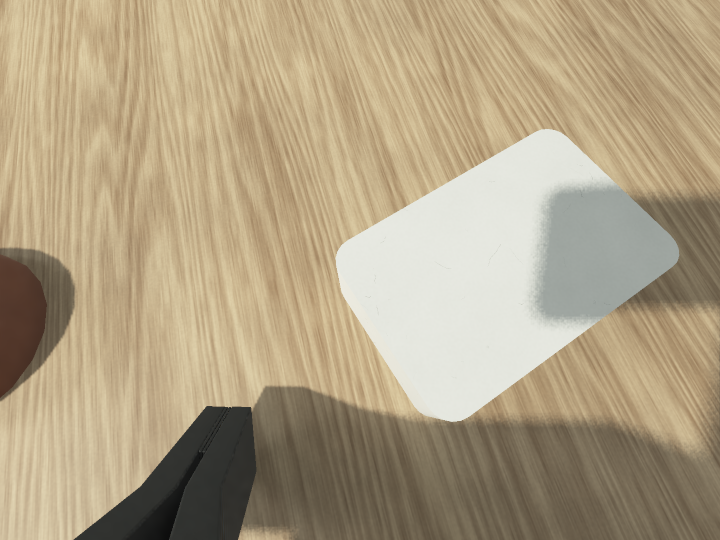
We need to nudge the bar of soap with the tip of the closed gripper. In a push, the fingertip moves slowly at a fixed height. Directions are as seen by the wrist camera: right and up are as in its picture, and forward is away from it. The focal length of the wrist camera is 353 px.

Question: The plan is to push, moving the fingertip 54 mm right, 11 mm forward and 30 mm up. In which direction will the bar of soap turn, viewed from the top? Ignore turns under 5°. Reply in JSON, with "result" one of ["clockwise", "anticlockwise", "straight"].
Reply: {"result": "straight"}
